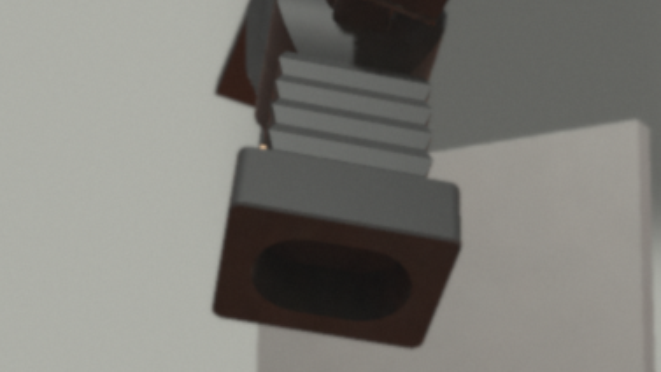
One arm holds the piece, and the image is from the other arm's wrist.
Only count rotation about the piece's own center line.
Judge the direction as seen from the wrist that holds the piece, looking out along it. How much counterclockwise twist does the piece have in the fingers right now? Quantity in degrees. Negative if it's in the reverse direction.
-11
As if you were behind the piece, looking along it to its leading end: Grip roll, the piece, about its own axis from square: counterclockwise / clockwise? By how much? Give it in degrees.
Clockwise, 11°
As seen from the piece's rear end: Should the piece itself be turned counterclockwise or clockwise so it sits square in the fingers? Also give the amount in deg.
Counterclockwise, 11°
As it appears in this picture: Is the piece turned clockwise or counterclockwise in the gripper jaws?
Counterclockwise
